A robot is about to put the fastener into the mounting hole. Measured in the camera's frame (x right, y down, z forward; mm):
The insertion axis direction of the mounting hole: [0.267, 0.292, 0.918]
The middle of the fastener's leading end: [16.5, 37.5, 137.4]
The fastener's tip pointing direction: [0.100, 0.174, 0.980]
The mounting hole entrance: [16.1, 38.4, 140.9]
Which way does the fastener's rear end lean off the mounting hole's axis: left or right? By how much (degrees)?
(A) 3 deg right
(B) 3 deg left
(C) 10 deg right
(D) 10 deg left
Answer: C

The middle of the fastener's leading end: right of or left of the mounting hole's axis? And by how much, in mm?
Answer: Right, 1.3 mm

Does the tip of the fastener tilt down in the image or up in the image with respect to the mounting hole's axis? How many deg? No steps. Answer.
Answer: Up, 8 deg

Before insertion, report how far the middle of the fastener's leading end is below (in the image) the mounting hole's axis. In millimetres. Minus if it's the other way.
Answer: 0.3
